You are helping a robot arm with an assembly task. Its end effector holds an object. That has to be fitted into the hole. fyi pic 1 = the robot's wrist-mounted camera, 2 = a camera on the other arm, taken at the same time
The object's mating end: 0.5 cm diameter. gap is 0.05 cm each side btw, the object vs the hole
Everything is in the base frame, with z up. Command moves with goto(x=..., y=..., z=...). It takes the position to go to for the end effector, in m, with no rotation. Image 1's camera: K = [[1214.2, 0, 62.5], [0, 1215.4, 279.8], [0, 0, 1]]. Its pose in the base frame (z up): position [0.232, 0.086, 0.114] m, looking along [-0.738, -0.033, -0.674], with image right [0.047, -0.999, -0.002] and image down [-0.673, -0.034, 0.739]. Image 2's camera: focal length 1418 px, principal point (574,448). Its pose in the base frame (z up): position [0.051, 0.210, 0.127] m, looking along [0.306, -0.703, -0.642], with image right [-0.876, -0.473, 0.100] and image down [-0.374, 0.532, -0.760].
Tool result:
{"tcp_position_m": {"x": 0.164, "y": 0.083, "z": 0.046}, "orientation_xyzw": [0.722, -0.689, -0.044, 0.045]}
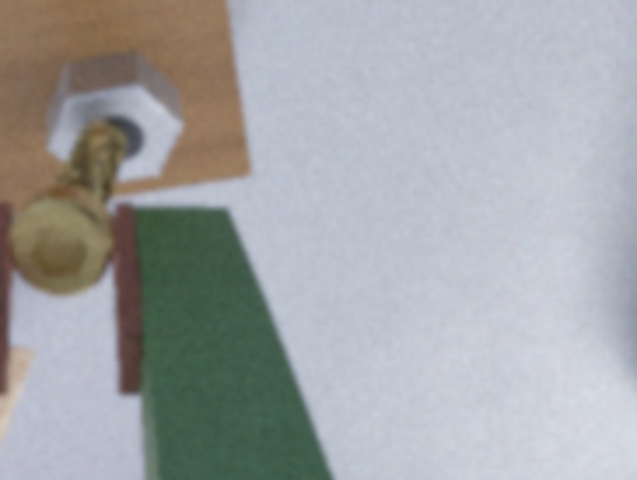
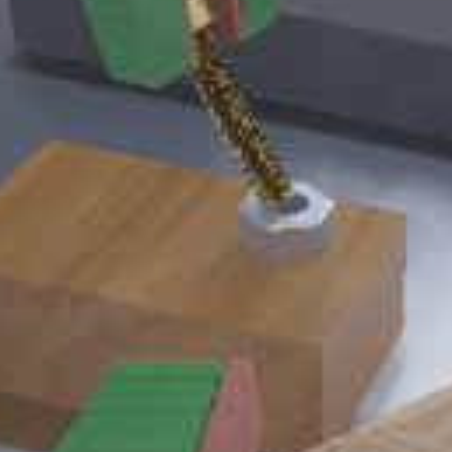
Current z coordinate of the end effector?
0.046 m

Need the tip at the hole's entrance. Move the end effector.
goto(x=0.164, y=0.082, z=0.045)
